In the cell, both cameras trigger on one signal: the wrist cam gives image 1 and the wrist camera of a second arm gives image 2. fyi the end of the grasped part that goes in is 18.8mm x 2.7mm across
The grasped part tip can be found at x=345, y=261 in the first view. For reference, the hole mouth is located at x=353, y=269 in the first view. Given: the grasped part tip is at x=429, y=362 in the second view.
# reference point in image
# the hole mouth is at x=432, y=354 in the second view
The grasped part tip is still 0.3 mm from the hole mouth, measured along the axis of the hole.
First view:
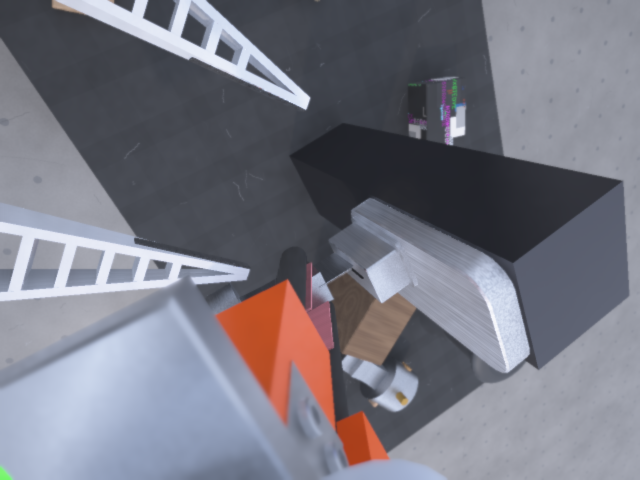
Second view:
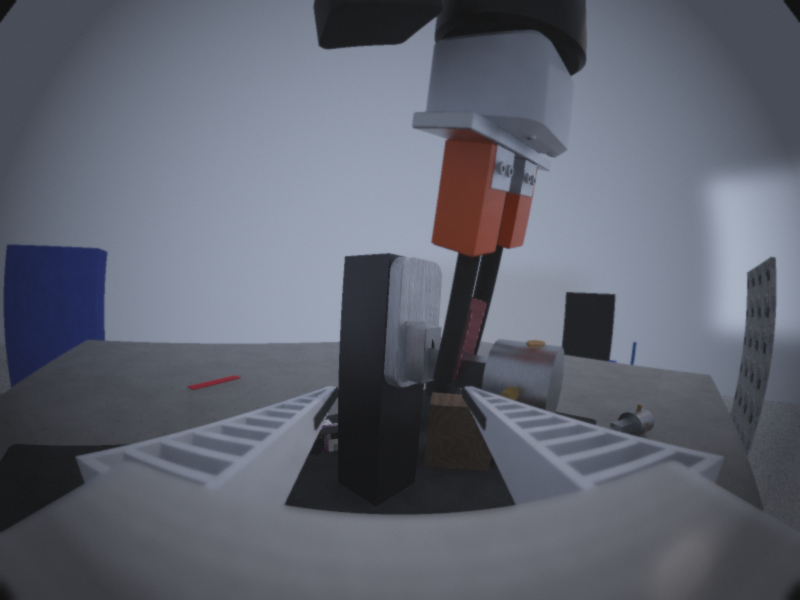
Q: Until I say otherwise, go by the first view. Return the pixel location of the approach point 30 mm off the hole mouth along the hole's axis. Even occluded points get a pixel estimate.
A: x=288, y=314
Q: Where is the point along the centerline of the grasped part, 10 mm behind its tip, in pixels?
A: x=323, y=274
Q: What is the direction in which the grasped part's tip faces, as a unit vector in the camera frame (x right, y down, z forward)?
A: [0.84, -0.50, 0.19]
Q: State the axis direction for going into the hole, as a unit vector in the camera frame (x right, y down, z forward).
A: [0.82, -0.55, 0.17]
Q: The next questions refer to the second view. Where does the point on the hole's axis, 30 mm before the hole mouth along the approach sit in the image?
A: x=478, y=363
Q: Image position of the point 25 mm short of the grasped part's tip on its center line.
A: x=466, y=371
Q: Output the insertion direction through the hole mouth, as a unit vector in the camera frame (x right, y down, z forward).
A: [-0.77, -0.06, 0.64]
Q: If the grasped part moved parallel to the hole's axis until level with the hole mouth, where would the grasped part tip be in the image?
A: x=429, y=362
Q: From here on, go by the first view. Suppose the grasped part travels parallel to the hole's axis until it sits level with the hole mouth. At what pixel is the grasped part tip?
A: x=345, y=261
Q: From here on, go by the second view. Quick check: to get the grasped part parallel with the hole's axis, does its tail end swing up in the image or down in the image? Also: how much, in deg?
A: 1° up
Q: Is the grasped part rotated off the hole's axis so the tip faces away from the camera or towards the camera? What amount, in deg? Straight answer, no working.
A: 3° away
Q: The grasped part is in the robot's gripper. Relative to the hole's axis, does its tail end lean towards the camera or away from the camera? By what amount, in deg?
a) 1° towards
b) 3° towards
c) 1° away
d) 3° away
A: b
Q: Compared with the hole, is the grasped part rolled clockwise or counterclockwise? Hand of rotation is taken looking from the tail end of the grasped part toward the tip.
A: Counterclockwise
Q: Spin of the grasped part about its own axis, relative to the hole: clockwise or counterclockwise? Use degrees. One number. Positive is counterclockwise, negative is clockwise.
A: +7
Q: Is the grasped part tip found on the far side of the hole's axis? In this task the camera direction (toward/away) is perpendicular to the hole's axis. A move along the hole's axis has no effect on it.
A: No
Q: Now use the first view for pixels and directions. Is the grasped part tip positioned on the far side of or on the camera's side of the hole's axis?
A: Far side
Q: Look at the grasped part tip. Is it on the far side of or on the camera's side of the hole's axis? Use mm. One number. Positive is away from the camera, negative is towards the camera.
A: +2.2
